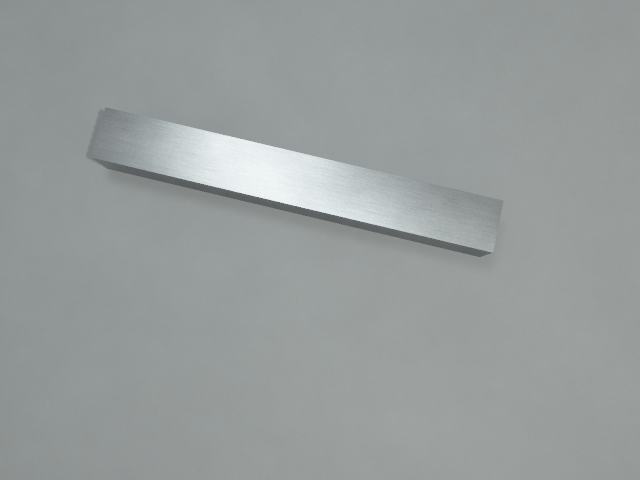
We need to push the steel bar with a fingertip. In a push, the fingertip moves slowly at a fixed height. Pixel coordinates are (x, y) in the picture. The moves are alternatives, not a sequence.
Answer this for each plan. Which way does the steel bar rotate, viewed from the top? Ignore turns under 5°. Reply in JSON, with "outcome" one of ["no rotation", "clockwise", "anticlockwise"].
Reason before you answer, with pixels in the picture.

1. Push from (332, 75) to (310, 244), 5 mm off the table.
Center of mass: (297, 184)
Looking along the push, its line passes 9 mm left of the center of mass.
Pushing on the left turns it clockwise.
Answer: {"outcome": "clockwise"}

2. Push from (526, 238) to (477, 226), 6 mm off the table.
Center of mass: (297, 184)
Looking along the push, its line passes 1 mm right of the center of mass.
That leaves almost no lever to turn it.
Answer: {"outcome": "no rotation"}

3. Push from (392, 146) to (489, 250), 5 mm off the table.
Center of mass: (297, 184)
Looking along the push, its line passes 45 mm left of the center of mass.
Pushing on the left turns it clockwise.
Answer: {"outcome": "clockwise"}

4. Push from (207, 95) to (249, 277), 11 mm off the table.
Center of mass: (297, 184)
Looking along the push, its line passes 30 mm right of the center of mass.
Pushing on the right turns it counterclockwise.
Answer: {"outcome": "anticlockwise"}

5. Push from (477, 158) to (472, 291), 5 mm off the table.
Center of mass: (297, 184)
Looking along the push, its line passes 82 mm left of the center of mass.
Pushing on the left turns it clockwise.
Answer: {"outcome": "clockwise"}

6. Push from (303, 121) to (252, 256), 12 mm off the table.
Center of mass: (297, 184)
Looking along the push, its line passes 7 mm right of the center of mass.
Pushing on the right turns it counterclockwise.
Answer: {"outcome": "anticlockwise"}

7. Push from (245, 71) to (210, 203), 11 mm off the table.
Center of mass: (297, 184)
Looking along the push, its line passes 36 mm right of the center of mass.
Pushing on the right turns it counterclockwise.
Answer: {"outcome": "anticlockwise"}

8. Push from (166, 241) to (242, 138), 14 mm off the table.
Center of mass: (297, 184)
Looking along the push, its line passes 31 mm left of the center of mass.
Pushing on the left turns it clockwise.
Answer: {"outcome": "clockwise"}
